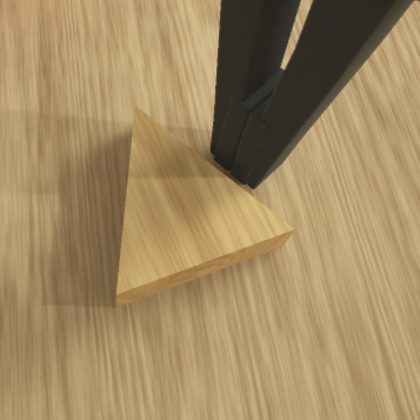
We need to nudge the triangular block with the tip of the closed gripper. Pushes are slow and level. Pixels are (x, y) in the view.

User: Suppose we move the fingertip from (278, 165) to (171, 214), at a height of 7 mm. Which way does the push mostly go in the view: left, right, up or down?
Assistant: left

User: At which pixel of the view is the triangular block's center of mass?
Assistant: (179, 213)

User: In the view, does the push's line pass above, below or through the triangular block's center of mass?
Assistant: Through it

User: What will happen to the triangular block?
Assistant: It slides along with almost no turn.
